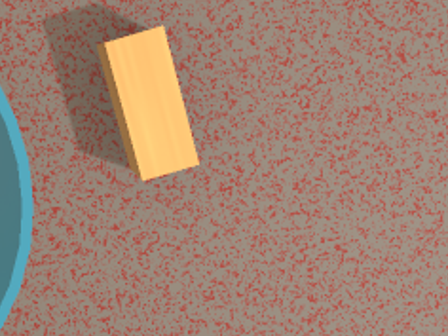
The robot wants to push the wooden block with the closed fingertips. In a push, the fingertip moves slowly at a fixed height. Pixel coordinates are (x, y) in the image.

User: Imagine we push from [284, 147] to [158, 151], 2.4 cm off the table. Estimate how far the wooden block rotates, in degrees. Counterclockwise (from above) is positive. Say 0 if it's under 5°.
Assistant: -30

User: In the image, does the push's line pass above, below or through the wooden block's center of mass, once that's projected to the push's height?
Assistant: Below it

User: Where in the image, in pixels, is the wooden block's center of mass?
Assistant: [145, 102]

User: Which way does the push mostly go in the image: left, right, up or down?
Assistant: left
